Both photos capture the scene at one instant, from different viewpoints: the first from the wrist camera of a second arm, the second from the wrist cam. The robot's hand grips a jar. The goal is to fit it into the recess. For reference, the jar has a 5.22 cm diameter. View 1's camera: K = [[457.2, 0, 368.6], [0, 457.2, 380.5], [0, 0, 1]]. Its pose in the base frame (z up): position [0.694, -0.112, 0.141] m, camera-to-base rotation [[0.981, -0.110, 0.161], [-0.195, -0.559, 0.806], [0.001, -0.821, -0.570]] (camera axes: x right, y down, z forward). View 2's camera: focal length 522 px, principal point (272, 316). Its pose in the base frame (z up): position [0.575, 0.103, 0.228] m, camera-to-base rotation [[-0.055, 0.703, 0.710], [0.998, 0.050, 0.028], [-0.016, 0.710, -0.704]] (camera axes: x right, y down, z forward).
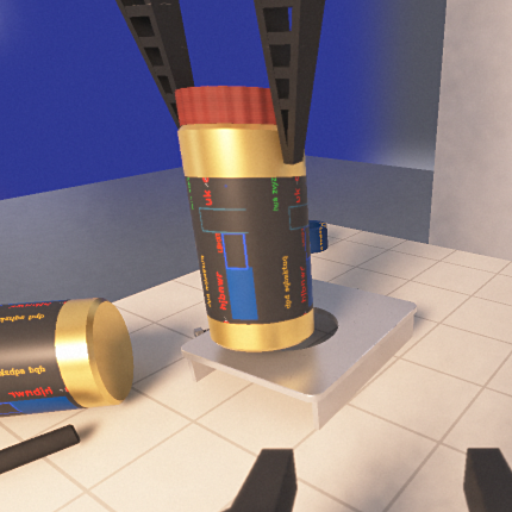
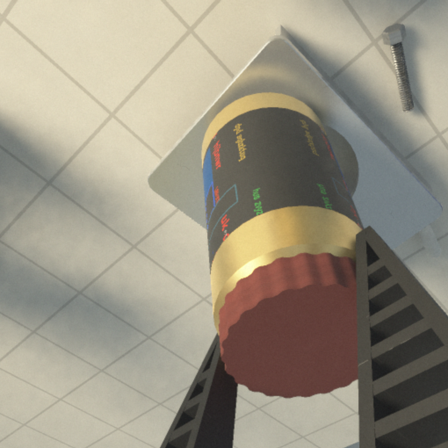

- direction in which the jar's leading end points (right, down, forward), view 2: [-0.13, -0.73, 0.67]
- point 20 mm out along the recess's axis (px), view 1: (286, 292)
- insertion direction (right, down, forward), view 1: [0.00, 0.82, 0.57]
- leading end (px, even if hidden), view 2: (264, 152)
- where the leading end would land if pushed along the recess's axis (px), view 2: (264, 146)
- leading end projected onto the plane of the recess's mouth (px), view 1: (265, 342)
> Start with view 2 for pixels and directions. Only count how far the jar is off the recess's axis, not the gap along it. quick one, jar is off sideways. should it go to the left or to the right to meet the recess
to the right
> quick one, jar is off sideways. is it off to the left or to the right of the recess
to the left
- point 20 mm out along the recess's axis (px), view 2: (299, 203)
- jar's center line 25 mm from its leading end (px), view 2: (272, 186)
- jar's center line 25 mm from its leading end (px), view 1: (258, 286)
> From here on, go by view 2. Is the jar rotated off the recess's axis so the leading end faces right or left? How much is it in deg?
8° left
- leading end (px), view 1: (263, 333)
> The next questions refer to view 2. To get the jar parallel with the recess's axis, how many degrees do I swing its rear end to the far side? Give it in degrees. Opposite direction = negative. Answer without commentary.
-2
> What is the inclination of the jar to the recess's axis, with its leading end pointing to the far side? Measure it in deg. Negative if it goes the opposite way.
-2
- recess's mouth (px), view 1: (290, 326)
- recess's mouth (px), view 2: (298, 178)
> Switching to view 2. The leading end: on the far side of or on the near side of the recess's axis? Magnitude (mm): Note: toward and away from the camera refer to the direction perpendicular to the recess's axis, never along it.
14.9 mm to the near side
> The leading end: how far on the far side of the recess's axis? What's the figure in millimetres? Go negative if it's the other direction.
-14.9
